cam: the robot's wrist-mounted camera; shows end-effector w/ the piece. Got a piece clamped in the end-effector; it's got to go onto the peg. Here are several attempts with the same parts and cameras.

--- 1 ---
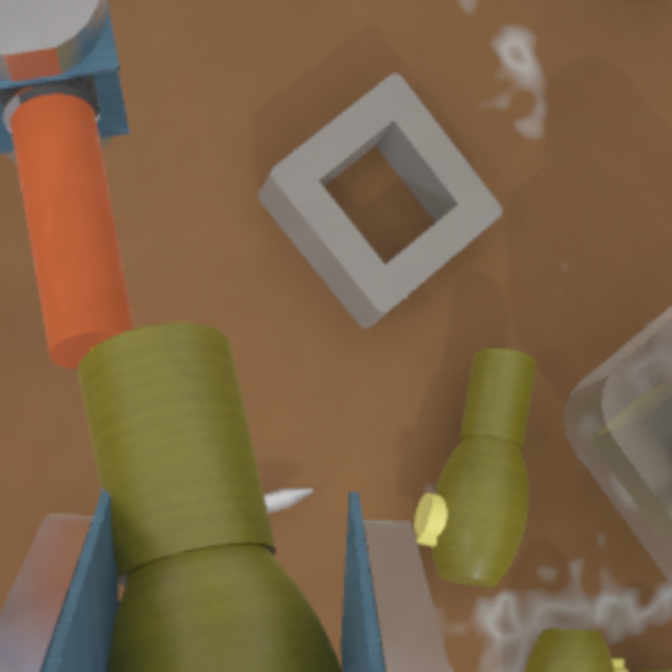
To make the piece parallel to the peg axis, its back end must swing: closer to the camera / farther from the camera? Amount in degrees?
0 degrees
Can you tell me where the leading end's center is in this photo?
(154, 356)
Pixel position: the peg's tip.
(93, 350)

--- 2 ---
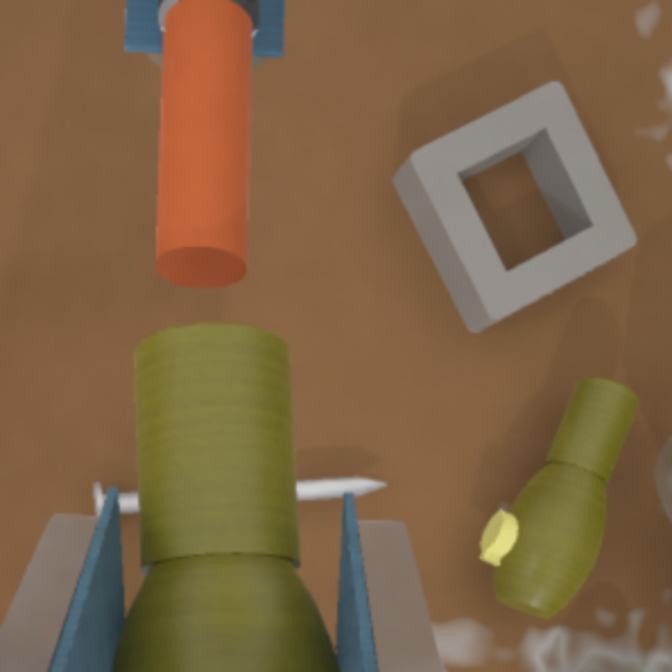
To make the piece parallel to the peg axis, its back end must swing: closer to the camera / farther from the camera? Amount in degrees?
closer, 1 degree
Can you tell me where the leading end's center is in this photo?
(211, 351)
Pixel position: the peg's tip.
(201, 268)

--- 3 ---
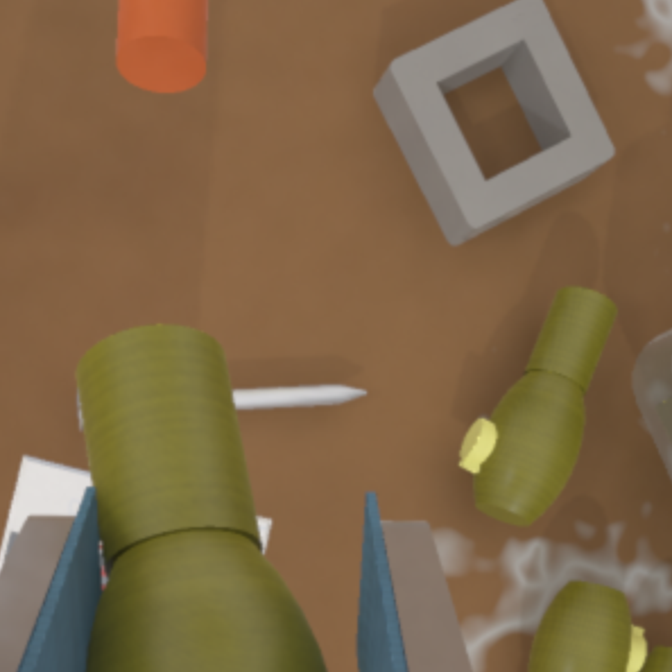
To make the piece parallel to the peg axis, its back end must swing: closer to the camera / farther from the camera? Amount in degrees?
farther, 11 degrees
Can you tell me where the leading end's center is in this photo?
(151, 366)
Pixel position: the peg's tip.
(161, 65)

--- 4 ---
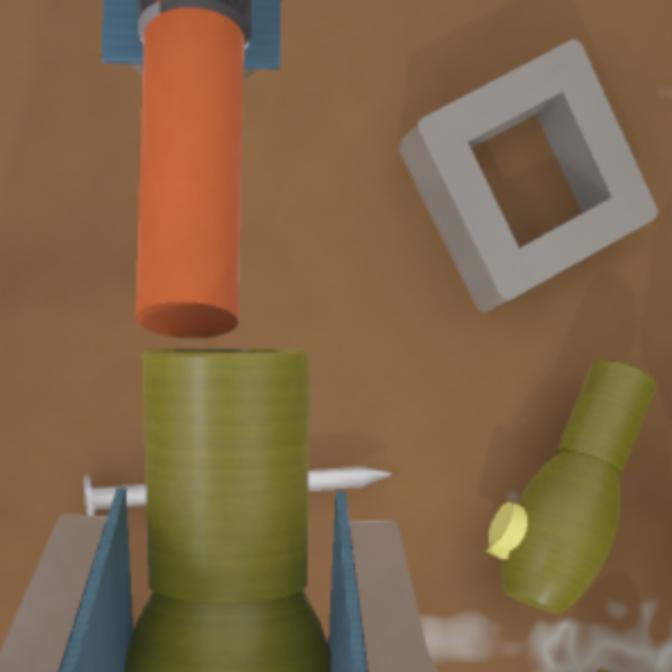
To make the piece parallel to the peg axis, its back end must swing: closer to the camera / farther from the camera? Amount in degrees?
closer, 21 degrees
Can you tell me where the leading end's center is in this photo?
(226, 350)
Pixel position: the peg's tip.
(187, 320)

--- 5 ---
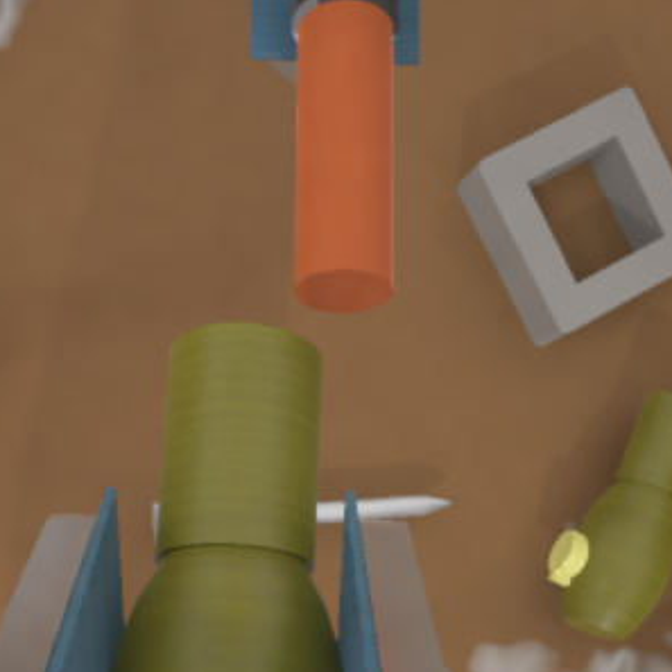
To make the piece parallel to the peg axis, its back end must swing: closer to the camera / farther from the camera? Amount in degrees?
farther, 3 degrees
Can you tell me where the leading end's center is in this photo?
(246, 356)
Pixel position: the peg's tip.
(343, 292)

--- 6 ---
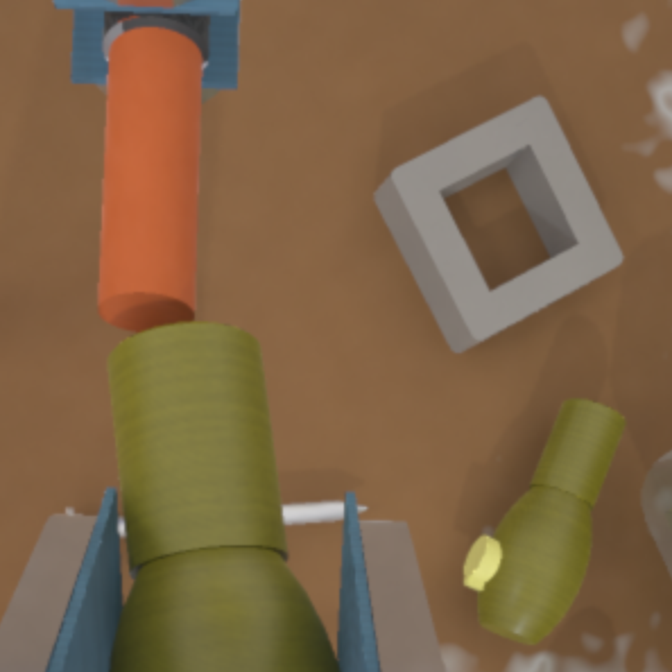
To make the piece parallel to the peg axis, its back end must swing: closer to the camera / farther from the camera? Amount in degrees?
farther, 2 degrees
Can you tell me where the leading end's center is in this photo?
(184, 355)
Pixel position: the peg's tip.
(146, 313)

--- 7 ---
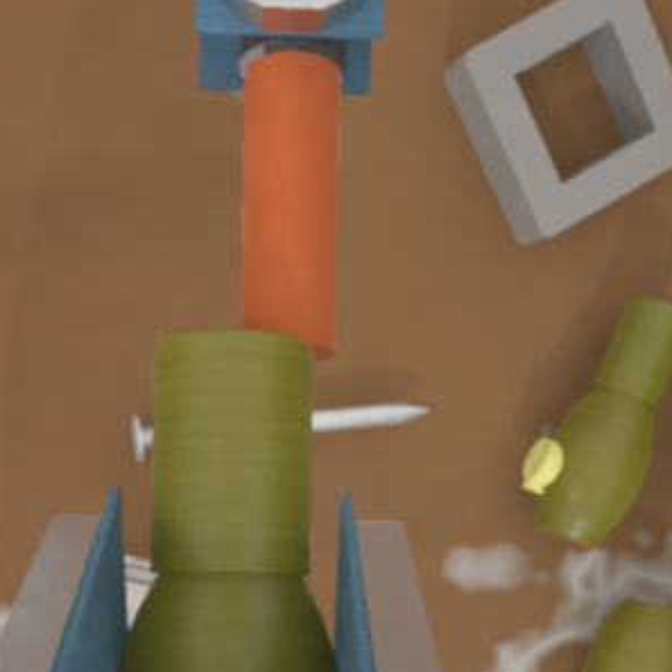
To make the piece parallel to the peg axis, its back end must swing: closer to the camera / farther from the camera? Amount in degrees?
0 degrees
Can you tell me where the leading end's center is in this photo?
(234, 347)
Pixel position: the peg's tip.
(287, 353)

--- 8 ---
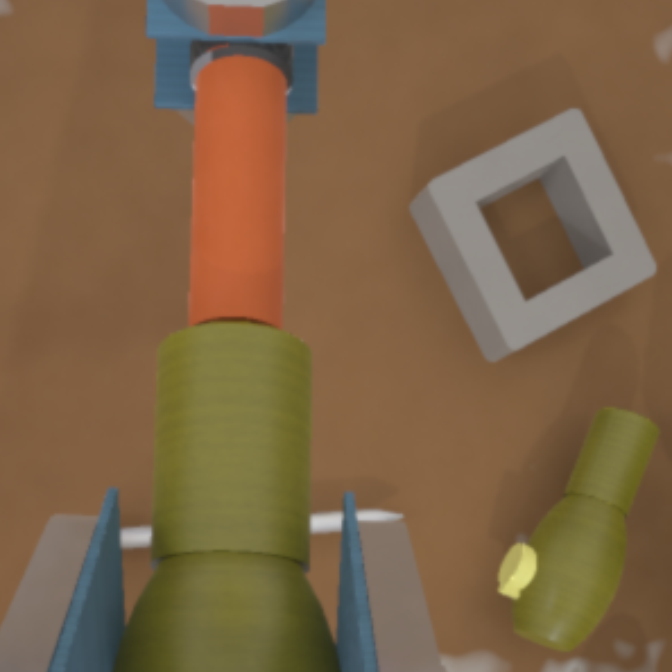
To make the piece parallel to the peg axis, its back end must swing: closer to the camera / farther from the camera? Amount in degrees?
0 degrees
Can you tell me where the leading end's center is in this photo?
(235, 352)
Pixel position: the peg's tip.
(235, 336)
